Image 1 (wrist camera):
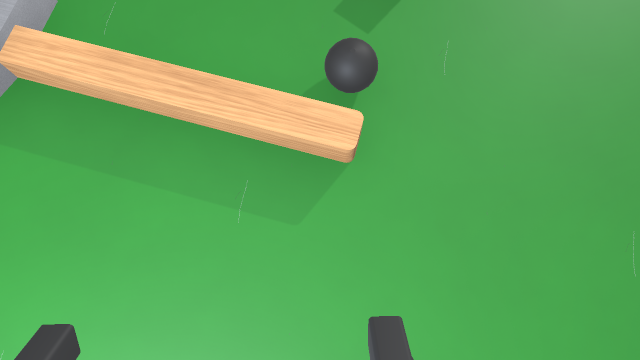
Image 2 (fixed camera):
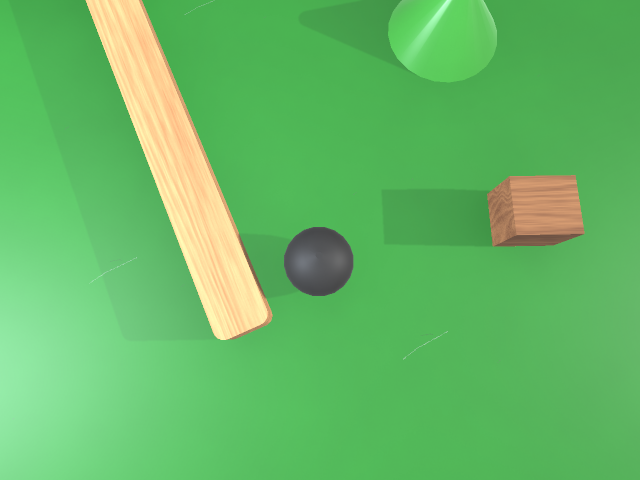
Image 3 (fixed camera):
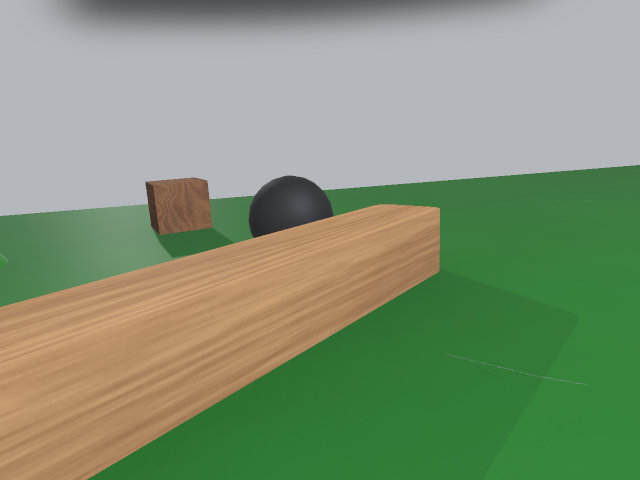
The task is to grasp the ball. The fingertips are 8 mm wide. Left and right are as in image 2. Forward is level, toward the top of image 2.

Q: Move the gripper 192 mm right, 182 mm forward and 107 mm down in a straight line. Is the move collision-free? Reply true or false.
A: true
